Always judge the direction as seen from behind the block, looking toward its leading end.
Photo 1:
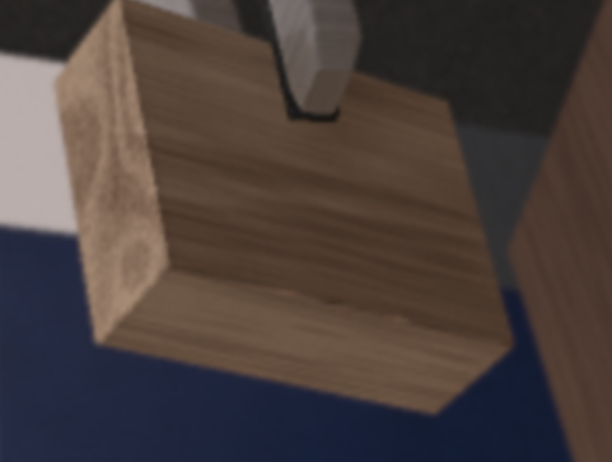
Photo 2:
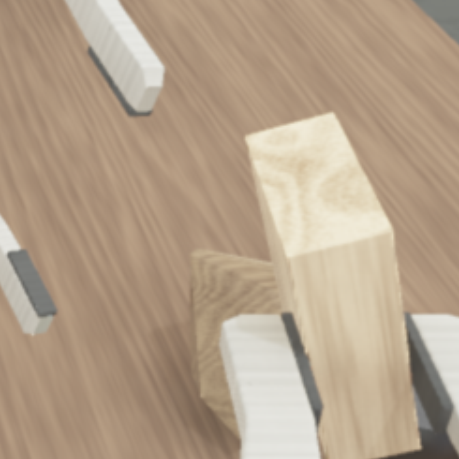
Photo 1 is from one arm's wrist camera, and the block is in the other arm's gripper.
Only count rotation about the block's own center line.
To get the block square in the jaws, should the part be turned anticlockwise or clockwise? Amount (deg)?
18 degrees clockwise
